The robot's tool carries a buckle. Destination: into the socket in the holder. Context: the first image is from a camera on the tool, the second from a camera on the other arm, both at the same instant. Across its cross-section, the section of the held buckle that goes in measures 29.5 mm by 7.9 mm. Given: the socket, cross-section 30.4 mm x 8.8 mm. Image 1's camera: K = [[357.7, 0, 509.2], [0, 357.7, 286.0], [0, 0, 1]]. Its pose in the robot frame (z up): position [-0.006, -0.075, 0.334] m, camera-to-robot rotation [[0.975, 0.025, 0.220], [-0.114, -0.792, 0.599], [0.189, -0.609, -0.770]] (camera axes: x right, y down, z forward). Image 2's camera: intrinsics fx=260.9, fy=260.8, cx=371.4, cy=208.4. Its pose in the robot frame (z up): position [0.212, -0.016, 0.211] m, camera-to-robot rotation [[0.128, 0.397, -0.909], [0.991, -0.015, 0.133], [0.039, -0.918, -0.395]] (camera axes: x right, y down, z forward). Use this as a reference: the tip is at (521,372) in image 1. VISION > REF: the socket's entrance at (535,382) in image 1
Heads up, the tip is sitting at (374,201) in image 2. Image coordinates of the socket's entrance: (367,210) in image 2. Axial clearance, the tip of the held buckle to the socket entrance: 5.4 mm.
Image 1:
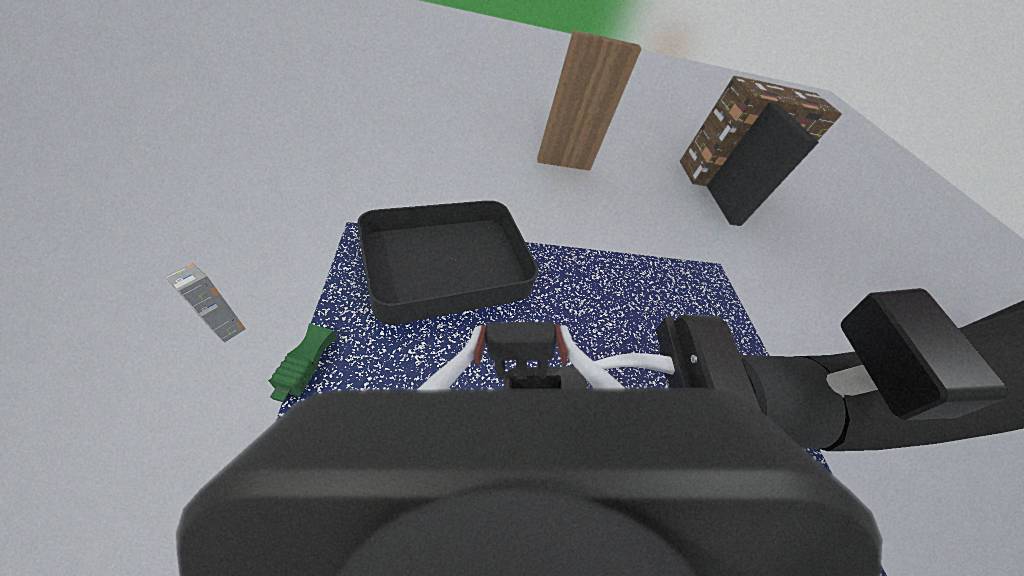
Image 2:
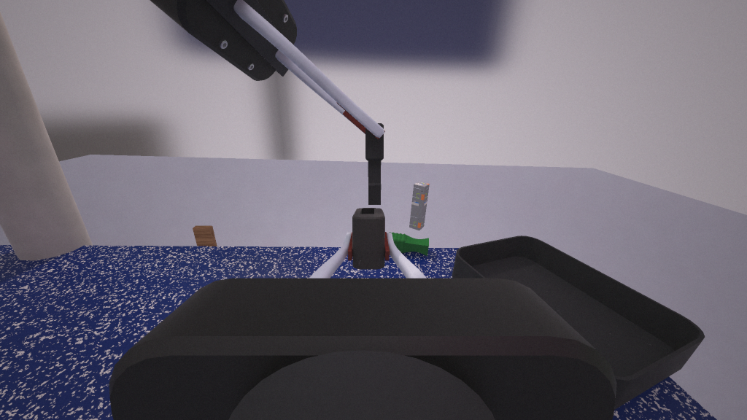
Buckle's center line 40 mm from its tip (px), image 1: (520,340)
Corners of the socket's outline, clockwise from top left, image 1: (509,376), (560,375), (561,389), (509,390)
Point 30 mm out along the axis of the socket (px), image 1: (532,361)
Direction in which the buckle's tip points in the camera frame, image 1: [0.04, 0.59, 0.81]
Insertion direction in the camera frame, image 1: [0.10, 0.59, 0.80]
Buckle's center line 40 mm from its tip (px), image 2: (374,141)
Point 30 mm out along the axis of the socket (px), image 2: (367,164)
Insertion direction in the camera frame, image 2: [0.00, 0.99, 0.11]
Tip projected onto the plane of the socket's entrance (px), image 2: (374,209)
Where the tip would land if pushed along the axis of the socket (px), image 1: (522,376)
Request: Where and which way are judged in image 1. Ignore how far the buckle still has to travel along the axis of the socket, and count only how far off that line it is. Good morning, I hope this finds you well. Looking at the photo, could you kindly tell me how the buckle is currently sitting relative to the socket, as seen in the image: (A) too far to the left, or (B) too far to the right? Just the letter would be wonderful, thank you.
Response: A
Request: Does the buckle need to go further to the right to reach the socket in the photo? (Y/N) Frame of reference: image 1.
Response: Y
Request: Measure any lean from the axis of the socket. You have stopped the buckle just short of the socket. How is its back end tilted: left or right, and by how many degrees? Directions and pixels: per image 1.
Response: Right, 3°
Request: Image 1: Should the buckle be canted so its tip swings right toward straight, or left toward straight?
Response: Right
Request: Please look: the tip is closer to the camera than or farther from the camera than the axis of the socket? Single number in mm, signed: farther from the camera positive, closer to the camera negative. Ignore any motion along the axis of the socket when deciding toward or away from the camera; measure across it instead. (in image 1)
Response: +5
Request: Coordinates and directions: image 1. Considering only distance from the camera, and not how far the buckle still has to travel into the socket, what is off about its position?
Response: It is too far from the camera
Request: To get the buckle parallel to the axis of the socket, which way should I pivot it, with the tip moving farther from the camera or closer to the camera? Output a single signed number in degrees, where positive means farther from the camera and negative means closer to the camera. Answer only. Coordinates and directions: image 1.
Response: -1
